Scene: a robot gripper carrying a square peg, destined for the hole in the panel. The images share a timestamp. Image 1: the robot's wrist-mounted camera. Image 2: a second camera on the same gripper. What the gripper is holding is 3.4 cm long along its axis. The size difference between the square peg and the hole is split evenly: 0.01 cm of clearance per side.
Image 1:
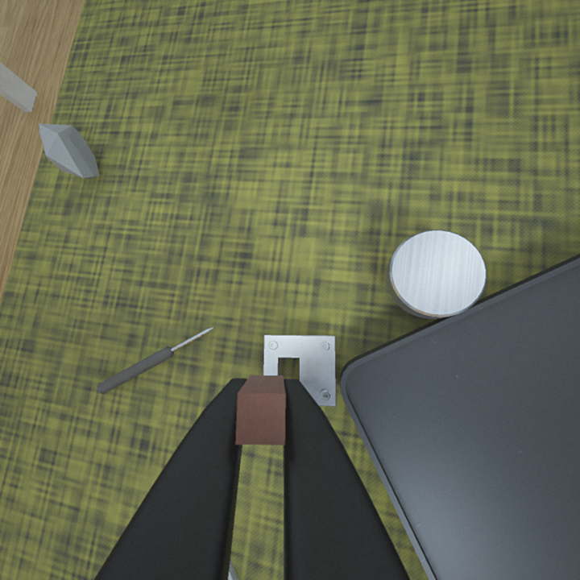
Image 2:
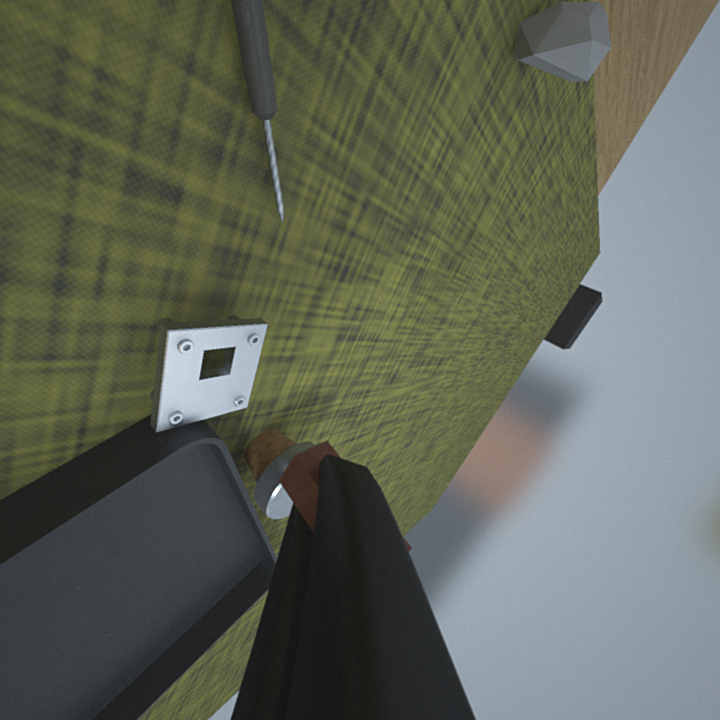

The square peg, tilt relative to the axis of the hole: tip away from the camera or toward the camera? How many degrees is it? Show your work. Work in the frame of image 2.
If it were straight, the square peg would be seen about 65° from end-on
It's seen about 74° from end-on
Its back end leans 74 - 65 = 9° away from the camera, so its tip points toward the camera
Final answer: toward, 9°

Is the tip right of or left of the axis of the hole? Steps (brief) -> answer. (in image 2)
Tip at (303, 460), hole at (217, 363)
Gap along the axis ≈ 50.5 mm
Pushed straight in, it lands at (209, 364)
Its miss has a component of 7.0 px left
Scale that way ≈ 3.01 px/mm
Offset = 7.0 / 3.01 = 2.3 mm
Final answer: left

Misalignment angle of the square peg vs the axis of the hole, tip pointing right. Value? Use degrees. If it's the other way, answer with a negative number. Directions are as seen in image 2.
8

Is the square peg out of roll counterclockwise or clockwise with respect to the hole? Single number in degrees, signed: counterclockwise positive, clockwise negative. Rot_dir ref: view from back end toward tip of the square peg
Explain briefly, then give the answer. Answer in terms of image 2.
Across its tip, its midline runs from (286, 468) to (318, 452)
Matched to the hole, that would run from (286, 468) to (318, 452)
So it's rolled about 0°
Final answer: 0

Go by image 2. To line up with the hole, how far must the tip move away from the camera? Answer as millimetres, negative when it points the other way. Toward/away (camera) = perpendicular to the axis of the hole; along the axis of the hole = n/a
2.0

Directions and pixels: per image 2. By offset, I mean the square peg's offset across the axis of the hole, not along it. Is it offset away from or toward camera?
Toward
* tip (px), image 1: (266, 392)
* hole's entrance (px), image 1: (288, 368)
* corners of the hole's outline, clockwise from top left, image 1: (277, 357), (299, 357), (299, 380), (277, 380)
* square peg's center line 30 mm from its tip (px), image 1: (261, 414)
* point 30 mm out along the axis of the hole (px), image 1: (277, 375)
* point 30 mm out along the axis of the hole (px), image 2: (268, 413)
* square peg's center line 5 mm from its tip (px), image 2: (313, 474)
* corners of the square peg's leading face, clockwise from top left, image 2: (294, 454), (327, 440), (310, 464), (278, 480)
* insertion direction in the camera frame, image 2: [-0.71, -0.51, 0.49]
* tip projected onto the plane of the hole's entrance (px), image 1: (288, 374)

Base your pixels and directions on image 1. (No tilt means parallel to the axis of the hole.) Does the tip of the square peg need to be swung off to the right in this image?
Yes.

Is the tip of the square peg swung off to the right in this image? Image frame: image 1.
No.
